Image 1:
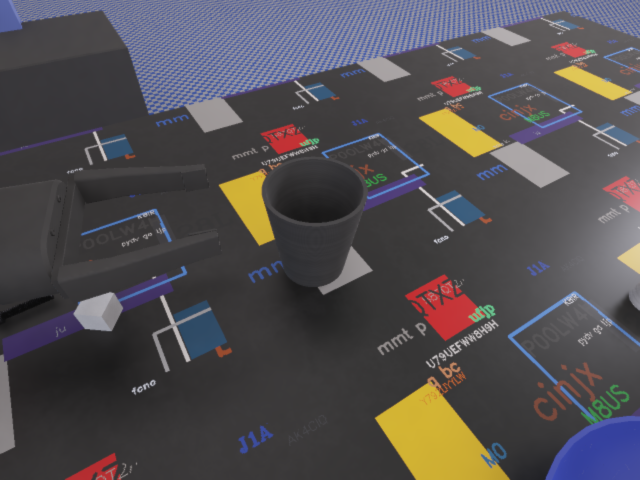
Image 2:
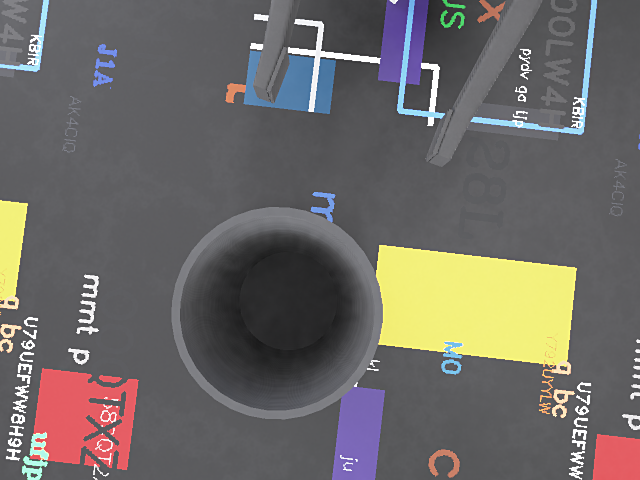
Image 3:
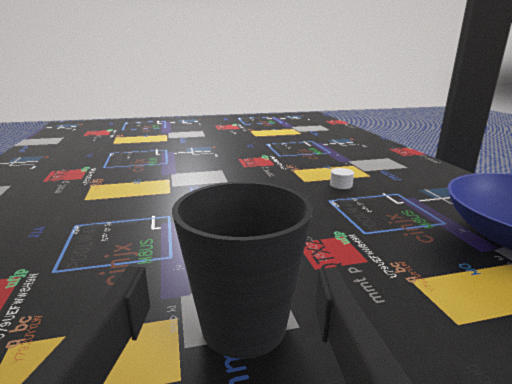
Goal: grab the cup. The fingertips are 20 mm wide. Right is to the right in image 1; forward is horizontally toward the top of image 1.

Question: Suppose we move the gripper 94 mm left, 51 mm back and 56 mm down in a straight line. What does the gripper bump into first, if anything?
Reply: Nothing
